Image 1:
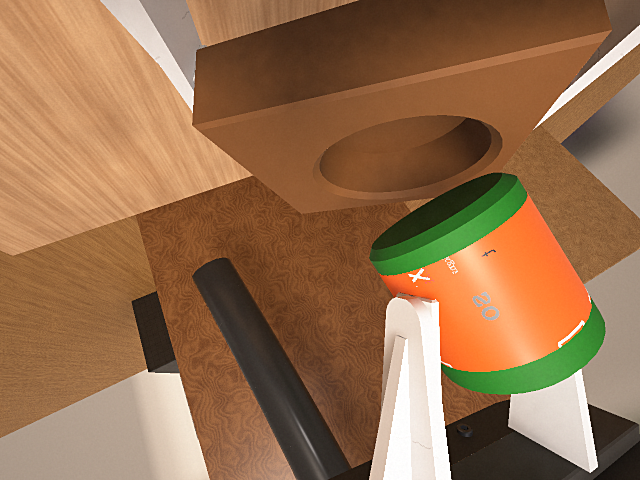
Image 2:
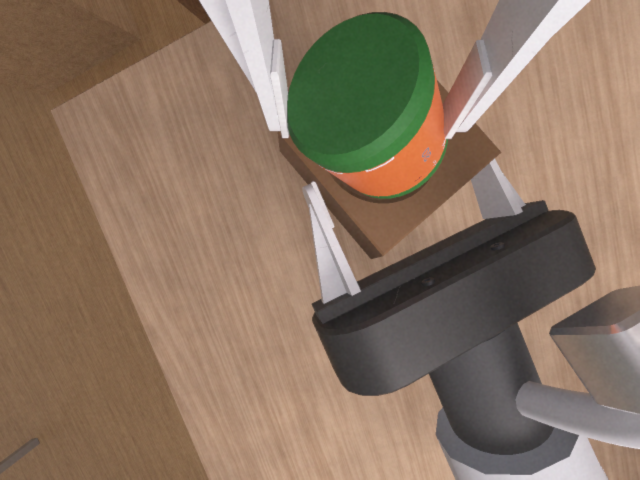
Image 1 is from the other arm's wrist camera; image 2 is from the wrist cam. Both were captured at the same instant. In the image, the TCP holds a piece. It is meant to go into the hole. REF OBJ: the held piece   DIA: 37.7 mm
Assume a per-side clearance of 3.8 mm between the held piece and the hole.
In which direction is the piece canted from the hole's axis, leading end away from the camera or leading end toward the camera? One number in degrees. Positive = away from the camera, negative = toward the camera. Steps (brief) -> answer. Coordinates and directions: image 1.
If it were straight, the piece would be seen about 75° from end-on
It's seen about 100° from end-on
Its back end leans 100 - 75 = 25° away from the camera, so its leading end points toward the camera
Answer: -25

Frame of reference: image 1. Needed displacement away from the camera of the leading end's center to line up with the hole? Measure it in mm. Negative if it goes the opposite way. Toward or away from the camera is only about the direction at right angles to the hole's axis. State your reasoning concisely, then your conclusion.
Image 1: leading end at (429, 211), hole at (400, 169)
Image 2: leading end at (391, 147), hole at (380, 145)
Let g be the gap along the axis, d the offset away from image 1's camera, and s the offset to the right in image 1
s ≈ 6.2 mm
In image 1 it looks 11.2 mm out along the axis: 0.92 g + 0.4 d - 0.02 s = 11.2
In image 2 it looks 3.8 mm across the axis (right is positive): -0.97 d - 0.23 s = 3.8
Solving: g = 14.7 mm, d = -5.4 mm
Answer: 5.4

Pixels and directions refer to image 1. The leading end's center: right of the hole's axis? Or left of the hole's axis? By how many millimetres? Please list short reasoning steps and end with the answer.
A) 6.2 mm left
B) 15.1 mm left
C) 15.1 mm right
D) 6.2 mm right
Leading end at (429, 211), hole at (400, 169)
Gap along the axis ≈ 14.7 mm
Pushed straight in, it lands at (423, 157)
Its miss has a component of 24.5 px right
Scale that way ≈ 3.93 px/mm
Offset = 24.5 / 3.93 = 6.2 mm
Answer: D
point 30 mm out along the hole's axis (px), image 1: (410, 276)
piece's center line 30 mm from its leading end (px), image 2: (359, 105)
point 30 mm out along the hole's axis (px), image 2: (409, 100)
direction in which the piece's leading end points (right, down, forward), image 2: [0.49, 0.10, 0.87]
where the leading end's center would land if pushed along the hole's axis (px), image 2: (378, 164)
